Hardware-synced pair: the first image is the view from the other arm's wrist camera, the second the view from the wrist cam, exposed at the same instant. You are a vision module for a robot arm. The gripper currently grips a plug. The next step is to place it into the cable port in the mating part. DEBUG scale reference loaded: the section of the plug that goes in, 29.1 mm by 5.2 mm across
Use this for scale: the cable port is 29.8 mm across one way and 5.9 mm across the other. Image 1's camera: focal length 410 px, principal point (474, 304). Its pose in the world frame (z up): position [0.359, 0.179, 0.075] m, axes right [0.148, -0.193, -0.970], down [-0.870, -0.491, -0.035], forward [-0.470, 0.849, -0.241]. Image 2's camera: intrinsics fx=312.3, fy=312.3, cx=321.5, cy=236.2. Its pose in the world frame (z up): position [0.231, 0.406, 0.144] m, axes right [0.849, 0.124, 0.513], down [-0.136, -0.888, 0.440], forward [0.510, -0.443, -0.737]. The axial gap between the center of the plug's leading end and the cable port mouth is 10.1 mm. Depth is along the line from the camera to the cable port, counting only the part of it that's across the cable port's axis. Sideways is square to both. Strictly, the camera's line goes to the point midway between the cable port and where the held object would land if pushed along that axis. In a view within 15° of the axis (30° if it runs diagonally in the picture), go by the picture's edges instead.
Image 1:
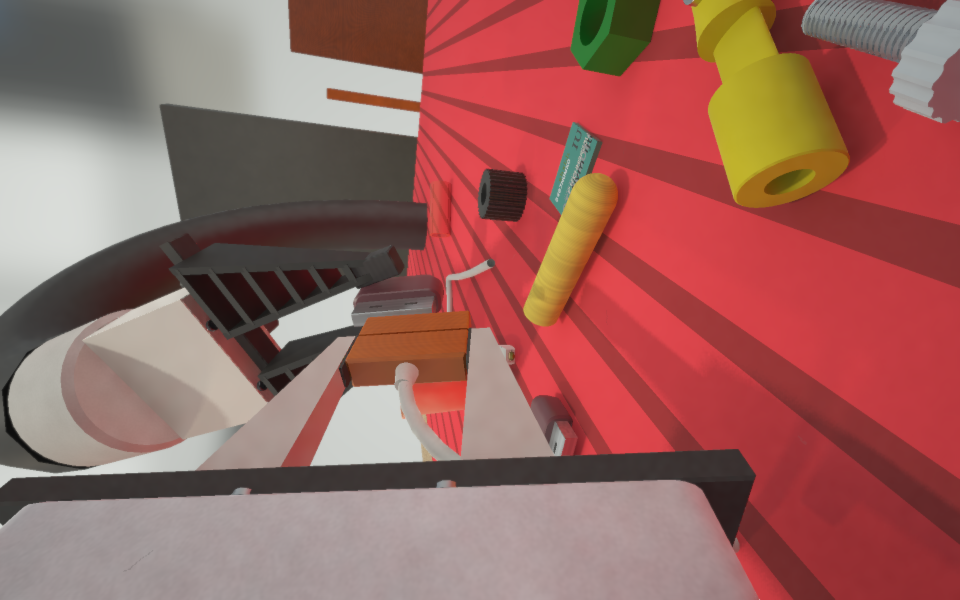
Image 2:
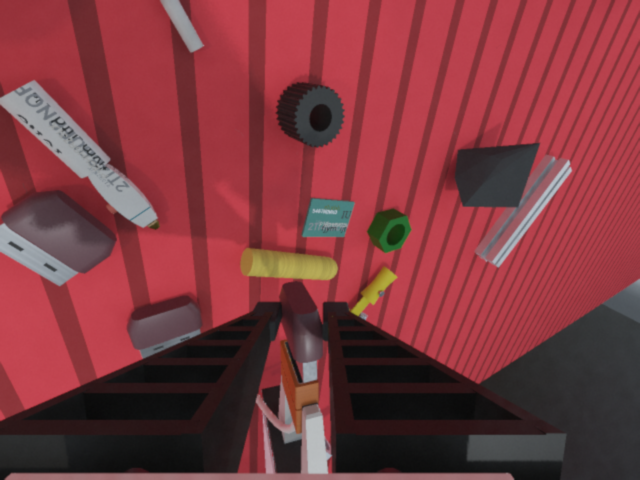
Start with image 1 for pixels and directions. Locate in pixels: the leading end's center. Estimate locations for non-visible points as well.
(392, 317)
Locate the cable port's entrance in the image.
(420, 327)
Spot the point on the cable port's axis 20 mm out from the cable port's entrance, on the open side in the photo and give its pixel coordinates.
(428, 299)
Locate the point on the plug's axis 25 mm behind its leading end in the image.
(403, 288)
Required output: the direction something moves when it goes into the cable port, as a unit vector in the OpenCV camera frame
[-0.03, 0.47, -0.88]
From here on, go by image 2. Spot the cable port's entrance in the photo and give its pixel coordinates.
(297, 359)
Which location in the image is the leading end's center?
(300, 356)
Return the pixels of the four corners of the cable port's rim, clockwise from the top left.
(284, 342), (296, 339), (313, 380), (299, 383)
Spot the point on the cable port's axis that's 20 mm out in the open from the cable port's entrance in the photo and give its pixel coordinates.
(296, 319)
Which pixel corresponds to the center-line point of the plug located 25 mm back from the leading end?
(298, 301)
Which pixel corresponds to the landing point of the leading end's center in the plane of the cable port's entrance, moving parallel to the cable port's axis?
(301, 377)
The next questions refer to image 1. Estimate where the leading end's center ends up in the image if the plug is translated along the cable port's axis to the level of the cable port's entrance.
(386, 332)
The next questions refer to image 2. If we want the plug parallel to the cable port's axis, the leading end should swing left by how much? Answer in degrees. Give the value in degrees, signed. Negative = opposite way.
1
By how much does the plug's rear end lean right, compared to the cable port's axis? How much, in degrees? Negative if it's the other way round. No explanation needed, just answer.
-1
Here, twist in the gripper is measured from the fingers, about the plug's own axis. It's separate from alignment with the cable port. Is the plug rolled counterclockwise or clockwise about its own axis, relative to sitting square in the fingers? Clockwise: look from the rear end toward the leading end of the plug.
Counterclockwise
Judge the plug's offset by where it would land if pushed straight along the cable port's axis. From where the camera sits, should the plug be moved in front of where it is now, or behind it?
behind
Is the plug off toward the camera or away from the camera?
toward the camera
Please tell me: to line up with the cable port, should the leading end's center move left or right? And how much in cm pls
Left, 0.1 cm
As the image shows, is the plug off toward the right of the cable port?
Yes
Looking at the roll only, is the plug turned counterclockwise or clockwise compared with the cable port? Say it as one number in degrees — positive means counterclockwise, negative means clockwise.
0
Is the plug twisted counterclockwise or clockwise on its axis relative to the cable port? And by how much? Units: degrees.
0°
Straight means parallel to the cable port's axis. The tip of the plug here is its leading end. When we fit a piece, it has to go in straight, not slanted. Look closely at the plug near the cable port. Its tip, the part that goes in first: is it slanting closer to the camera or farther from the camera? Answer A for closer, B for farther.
B
